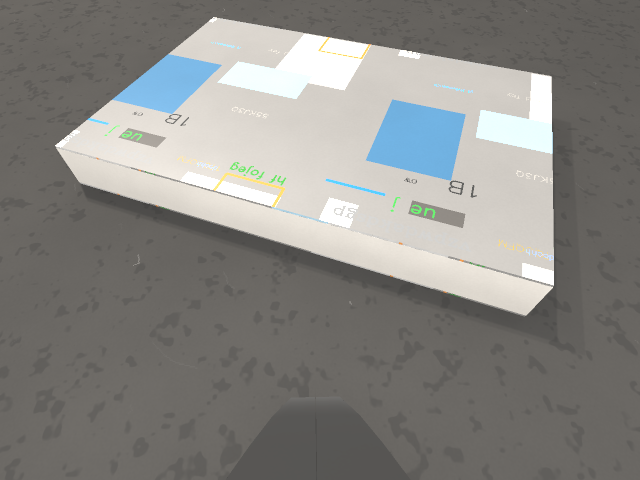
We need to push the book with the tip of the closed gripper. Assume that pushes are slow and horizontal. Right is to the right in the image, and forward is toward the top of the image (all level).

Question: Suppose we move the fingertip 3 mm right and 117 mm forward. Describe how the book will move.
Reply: It slides along with almost no turn.
